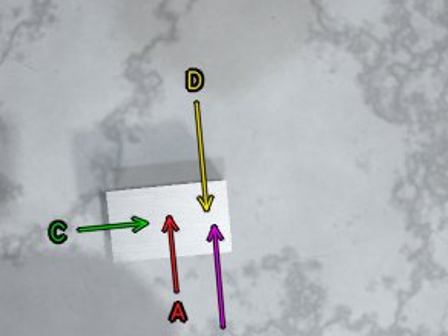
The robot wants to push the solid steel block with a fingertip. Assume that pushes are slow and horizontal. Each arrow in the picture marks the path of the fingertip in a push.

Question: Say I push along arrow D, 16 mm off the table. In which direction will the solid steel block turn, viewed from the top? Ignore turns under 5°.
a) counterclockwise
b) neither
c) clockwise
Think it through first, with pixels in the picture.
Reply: The push goes from [196, 102] to [206, 209].
In the picture, it goes mostly down.
The center of mass is at [170, 219].
The push's line passes right of the center of mass.
Pushing down, right of the center of mass, turns it clockwise.
Answer: c
